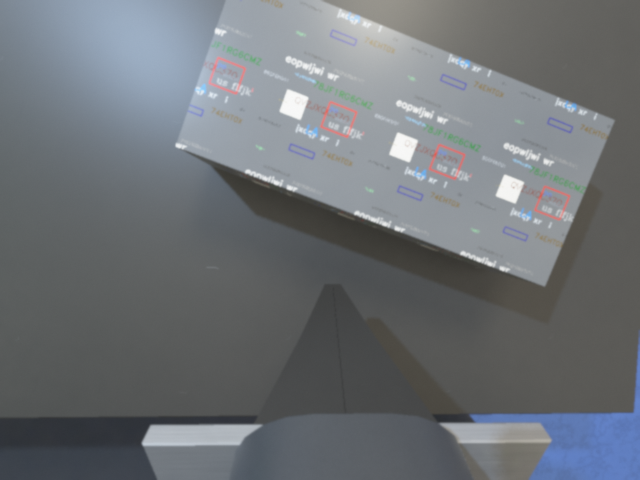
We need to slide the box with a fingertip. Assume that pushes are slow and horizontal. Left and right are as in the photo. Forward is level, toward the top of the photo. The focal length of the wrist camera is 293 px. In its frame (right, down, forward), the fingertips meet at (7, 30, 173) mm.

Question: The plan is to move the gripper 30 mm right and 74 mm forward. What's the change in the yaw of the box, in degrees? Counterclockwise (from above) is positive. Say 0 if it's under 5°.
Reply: 0
